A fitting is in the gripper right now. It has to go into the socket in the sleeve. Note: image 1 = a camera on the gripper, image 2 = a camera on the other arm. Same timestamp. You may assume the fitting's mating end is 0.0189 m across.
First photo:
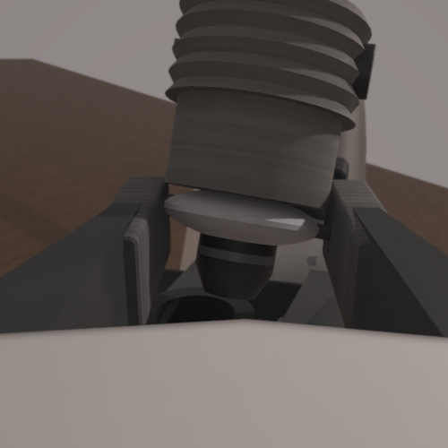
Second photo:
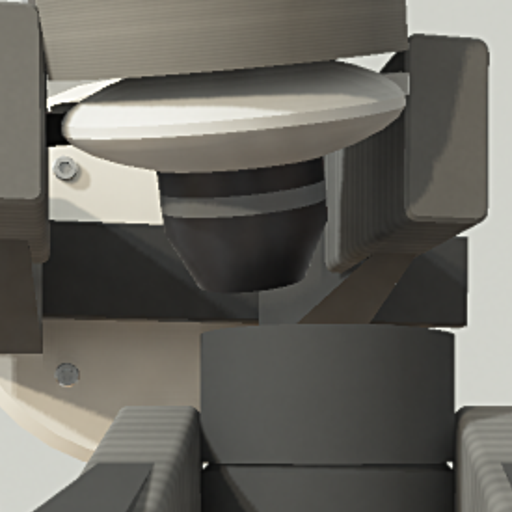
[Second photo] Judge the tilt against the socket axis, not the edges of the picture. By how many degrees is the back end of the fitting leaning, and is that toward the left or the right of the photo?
5°, toward the left.

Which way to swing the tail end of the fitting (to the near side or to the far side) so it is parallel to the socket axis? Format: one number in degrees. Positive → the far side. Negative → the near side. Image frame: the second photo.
19

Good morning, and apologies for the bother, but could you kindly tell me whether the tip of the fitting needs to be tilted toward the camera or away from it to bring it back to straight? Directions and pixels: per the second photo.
Toward
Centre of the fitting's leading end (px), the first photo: (229, 294)
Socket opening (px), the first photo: (195, 313)
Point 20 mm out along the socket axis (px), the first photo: (193, 238)
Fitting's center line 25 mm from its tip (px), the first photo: (246, 192)
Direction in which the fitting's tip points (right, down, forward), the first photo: [-0.17, 0.98, 0.06]
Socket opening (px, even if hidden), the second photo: (327, 336)
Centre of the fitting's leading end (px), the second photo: (252, 280)
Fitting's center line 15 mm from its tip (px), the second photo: (238, 148)
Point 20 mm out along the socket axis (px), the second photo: (327, 164)
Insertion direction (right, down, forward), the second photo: [0.00, 1.00, 0.05]
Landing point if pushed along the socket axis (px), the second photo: (252, 336)
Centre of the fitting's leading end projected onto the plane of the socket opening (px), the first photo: (229, 317)

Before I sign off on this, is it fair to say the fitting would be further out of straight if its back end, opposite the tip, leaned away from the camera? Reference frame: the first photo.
Yes

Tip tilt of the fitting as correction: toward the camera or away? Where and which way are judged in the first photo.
As correction, the tip should be tilted 17° away from the camera.

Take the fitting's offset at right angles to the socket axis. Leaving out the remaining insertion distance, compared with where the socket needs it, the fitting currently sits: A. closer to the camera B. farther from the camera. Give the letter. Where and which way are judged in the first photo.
A

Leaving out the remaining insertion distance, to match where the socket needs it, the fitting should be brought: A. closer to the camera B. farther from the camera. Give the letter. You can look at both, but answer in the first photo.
B

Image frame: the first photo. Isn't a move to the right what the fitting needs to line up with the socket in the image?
No

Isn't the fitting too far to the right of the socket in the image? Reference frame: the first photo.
Yes
